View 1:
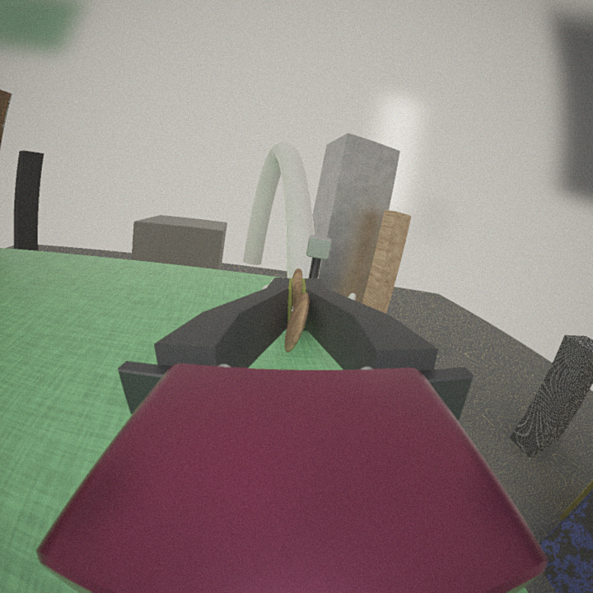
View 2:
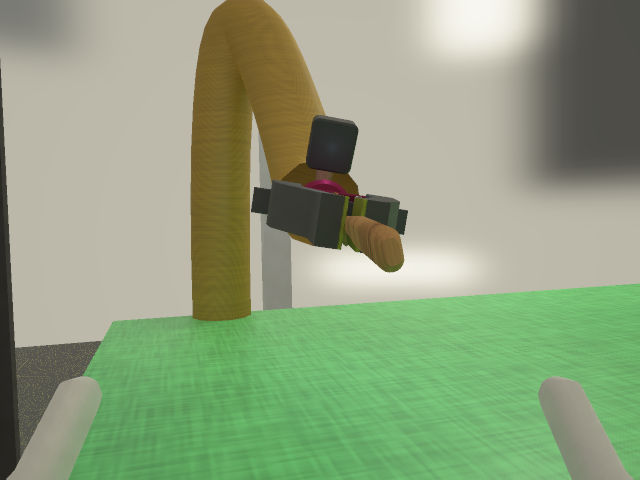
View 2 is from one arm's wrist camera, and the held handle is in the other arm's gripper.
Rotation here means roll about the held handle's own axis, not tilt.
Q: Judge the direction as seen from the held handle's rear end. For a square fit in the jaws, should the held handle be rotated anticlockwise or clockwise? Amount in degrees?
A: Anticlockwise, 21°
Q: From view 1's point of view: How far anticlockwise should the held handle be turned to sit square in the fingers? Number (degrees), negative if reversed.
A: 21
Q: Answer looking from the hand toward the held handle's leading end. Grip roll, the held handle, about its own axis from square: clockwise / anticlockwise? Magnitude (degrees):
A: Clockwise, 21°
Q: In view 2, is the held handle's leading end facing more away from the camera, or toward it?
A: Toward
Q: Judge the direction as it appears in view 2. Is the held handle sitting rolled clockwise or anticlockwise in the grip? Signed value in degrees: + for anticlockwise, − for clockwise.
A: 21
